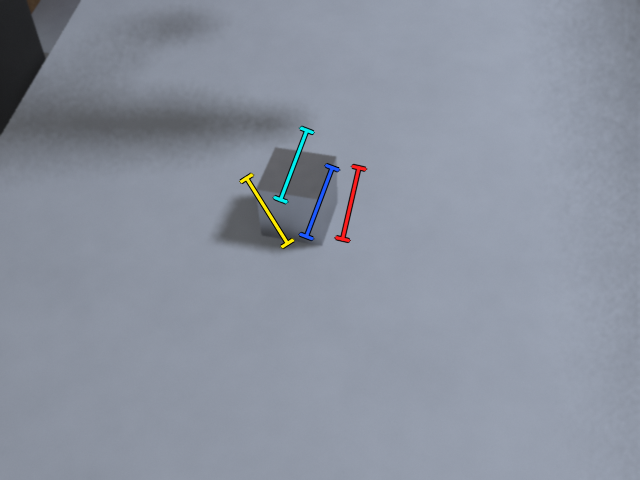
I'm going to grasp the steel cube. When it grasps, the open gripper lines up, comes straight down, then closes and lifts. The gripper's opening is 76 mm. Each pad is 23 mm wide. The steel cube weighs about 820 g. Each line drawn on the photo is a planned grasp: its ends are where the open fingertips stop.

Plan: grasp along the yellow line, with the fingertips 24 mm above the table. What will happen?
It slips out as the fingers close.
